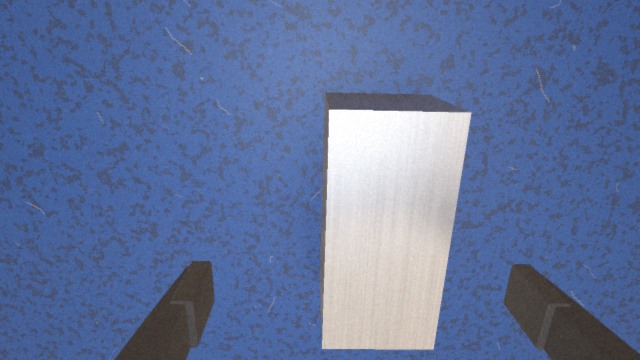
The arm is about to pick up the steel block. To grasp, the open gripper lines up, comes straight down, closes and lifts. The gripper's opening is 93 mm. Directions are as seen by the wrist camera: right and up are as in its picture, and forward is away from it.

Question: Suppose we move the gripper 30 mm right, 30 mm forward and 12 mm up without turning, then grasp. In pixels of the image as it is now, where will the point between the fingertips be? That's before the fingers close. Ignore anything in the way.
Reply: (428, 233)

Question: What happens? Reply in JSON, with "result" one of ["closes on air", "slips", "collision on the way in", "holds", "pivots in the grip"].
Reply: {"result": "holds"}
